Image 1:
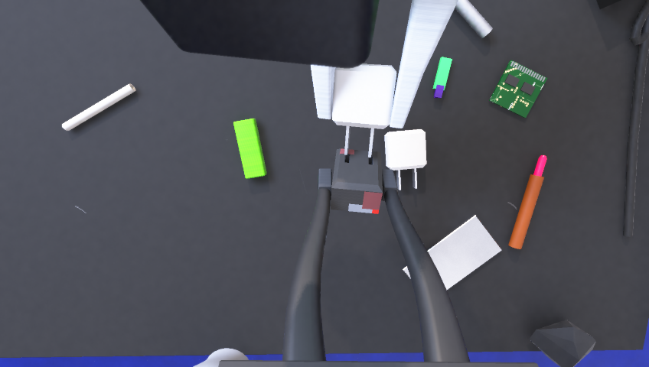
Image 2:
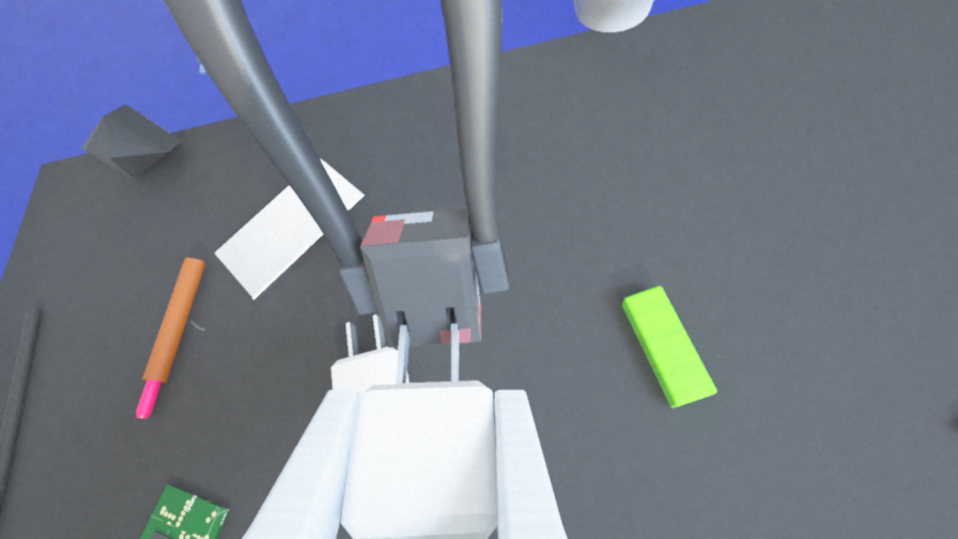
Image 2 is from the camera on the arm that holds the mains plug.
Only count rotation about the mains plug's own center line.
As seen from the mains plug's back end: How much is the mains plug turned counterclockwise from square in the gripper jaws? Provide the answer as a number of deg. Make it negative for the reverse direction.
0
